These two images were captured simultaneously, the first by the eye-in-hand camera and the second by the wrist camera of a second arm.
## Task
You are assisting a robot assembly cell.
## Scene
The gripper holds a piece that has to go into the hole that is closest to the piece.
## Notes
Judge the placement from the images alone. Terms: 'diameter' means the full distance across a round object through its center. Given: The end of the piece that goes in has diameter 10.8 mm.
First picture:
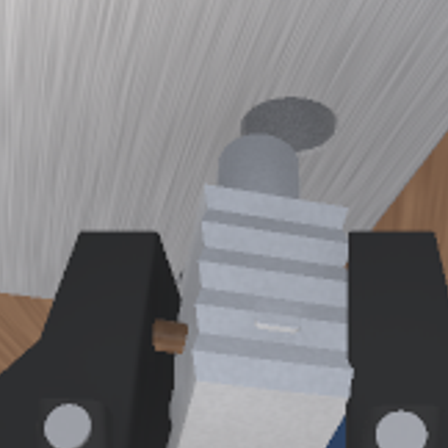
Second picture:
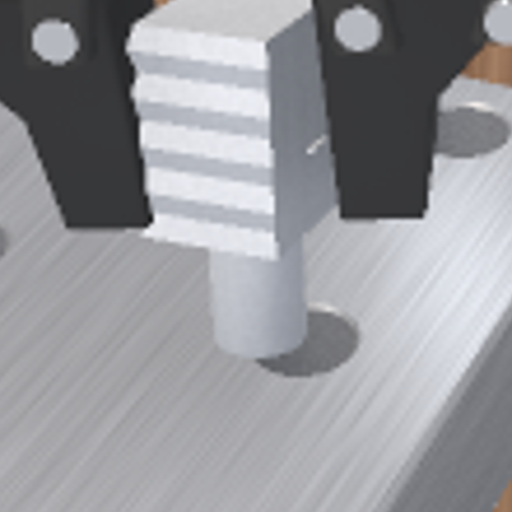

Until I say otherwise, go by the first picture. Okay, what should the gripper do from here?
Swing the piece's back end 12° away from the camera, pivoting on its leading end. Move the piece 4 mm right and 3 mm toward the camera. Then push it straight in.
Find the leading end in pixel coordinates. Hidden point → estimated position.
[258, 162]
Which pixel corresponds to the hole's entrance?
[290, 128]
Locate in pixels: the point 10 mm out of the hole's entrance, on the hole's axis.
[291, 192]
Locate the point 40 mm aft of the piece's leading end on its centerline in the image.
[255, 430]
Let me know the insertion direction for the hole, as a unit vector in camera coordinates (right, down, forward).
[-0.05, -0.87, 0.49]
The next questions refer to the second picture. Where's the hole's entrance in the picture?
[304, 339]
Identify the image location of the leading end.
[261, 336]
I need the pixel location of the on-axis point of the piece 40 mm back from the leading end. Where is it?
[243, 11]
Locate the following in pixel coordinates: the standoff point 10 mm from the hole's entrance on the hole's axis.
[297, 274]
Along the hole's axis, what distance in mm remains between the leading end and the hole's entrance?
3 mm
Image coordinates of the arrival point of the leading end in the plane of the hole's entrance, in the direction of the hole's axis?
[263, 356]
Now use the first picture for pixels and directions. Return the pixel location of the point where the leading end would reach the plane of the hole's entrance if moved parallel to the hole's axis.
[259, 144]
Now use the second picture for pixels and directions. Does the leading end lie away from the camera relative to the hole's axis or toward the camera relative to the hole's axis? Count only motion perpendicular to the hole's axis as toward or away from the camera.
toward
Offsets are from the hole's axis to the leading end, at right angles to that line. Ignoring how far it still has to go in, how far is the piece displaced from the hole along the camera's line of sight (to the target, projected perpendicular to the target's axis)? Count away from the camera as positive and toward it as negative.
-2 mm
